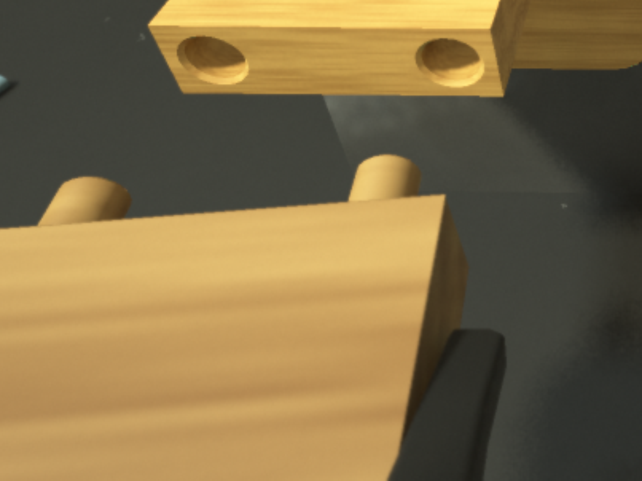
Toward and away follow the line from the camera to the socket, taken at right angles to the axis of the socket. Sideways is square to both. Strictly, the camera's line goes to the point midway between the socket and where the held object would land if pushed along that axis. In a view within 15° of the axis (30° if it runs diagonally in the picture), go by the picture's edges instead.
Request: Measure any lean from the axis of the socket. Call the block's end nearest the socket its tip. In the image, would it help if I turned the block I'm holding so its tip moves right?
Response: Yes
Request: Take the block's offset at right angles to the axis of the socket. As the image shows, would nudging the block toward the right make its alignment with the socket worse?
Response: No
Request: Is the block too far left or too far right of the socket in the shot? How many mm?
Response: Left, 3 mm
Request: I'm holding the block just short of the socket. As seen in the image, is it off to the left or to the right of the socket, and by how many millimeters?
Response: To the left, 3 mm
